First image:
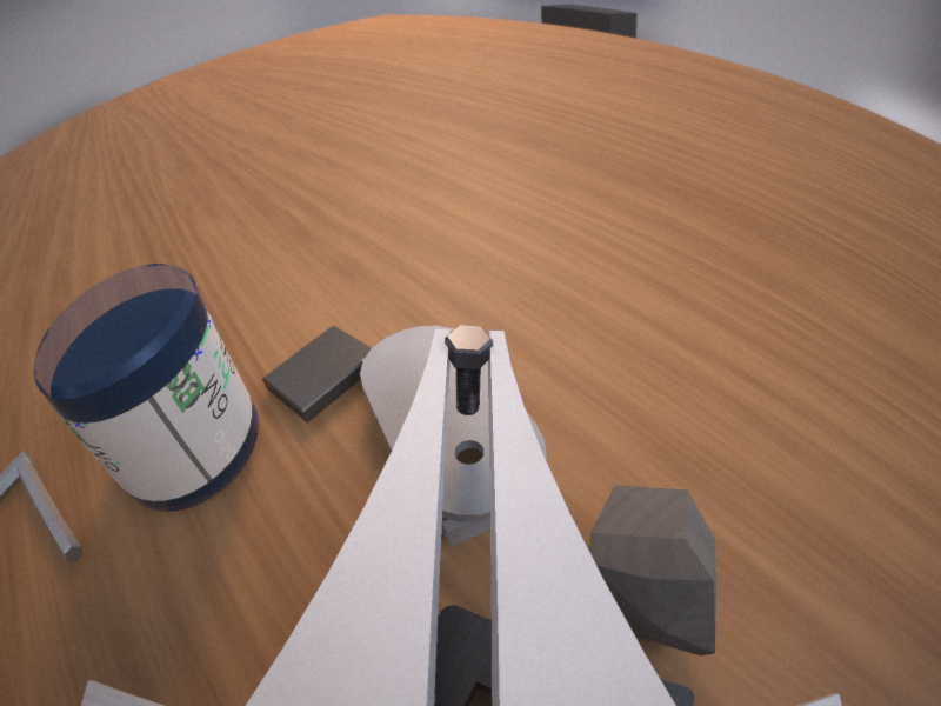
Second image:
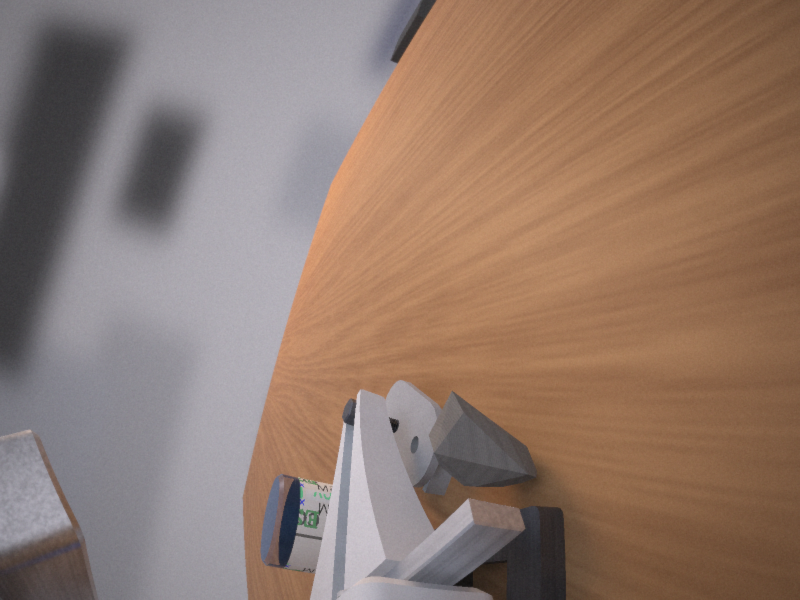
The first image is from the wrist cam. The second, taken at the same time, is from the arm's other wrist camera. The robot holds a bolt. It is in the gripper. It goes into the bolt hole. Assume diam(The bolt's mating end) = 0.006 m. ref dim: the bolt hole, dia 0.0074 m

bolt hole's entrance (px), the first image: (469, 452)
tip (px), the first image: (467, 407)
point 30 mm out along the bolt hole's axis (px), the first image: (460, 367)
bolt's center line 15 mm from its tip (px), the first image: (468, 362)
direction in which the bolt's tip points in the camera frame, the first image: [-0.02, 0.76, 0.65]
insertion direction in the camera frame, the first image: [0.06, 0.72, 0.69]
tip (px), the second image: (396, 426)
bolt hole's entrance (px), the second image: (414, 444)
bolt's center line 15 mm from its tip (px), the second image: (363, 415)
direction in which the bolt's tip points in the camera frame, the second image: [0.88, 0.38, 0.28]
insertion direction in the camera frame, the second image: [0.91, 0.30, 0.29]
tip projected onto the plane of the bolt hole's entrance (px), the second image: (411, 429)
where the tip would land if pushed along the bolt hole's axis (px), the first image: (469, 425)

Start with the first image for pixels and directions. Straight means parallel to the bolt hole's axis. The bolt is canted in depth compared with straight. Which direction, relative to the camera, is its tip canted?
Toward the camera

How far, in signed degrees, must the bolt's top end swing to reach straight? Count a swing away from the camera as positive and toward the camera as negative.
-3°

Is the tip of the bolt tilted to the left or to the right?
The tip is tilted to the left.

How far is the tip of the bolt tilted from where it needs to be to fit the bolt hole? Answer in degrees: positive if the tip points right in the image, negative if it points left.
-4°

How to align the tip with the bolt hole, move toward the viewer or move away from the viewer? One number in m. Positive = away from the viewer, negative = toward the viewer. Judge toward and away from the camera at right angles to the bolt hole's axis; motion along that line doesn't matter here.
-0.0086
